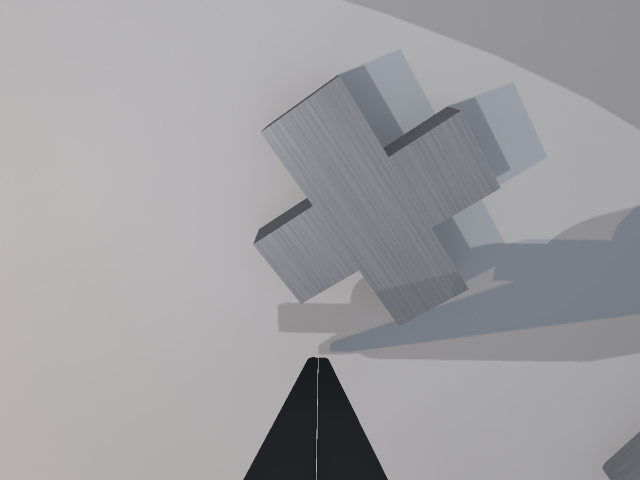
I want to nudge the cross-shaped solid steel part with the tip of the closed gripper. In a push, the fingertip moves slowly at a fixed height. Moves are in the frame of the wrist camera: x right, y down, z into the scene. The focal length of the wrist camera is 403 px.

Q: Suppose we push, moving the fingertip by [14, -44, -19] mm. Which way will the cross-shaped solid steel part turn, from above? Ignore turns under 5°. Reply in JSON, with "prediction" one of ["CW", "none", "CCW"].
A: {"prediction": "none"}

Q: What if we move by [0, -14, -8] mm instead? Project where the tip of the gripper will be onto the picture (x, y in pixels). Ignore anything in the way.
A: [318, 329]
